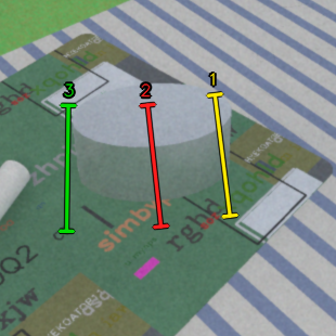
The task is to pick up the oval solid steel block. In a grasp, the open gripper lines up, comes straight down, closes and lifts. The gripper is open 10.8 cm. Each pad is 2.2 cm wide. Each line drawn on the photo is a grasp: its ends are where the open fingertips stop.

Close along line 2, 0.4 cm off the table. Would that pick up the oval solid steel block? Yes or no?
Yes
